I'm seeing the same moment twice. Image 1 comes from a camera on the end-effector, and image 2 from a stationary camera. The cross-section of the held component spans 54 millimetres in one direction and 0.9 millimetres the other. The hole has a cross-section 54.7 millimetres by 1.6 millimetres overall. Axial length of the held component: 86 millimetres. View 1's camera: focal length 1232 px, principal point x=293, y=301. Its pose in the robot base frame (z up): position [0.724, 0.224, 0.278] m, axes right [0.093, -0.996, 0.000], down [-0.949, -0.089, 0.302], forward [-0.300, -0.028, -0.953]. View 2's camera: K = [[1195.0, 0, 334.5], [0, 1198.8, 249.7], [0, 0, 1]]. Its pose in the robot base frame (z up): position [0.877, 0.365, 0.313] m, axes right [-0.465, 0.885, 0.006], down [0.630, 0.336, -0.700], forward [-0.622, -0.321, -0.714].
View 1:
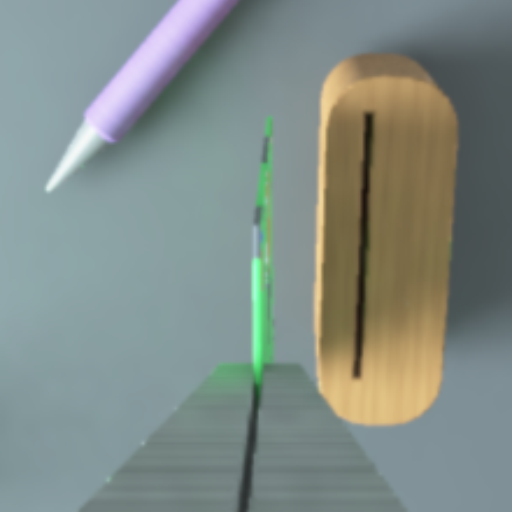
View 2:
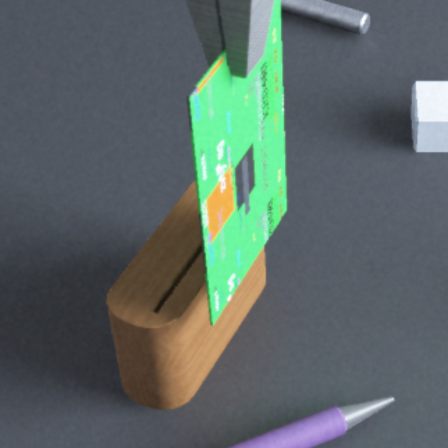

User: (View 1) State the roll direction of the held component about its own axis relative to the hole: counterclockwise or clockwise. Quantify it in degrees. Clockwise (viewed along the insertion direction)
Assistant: Counterclockwise, 1°
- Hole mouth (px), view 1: x=363, y=250
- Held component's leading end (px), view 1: x=270, y=252
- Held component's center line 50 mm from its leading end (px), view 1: x=264, y=334
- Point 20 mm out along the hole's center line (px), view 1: x=368, y=278
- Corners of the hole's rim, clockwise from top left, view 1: x=364, y=116, x=372, y=116, x=361, y=375, x=353, y=375
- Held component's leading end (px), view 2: x=250, y=265
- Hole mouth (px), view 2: x=197, y=252
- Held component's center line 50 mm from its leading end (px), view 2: x=242, y=142
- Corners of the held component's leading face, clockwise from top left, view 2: x=282, y=212, x=284, y=213, x=215, y=322, x=212, y=322
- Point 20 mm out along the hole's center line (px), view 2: x=192, y=206
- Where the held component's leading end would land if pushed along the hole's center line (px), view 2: x=250, y=268
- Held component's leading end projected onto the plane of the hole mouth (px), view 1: x=270, y=250
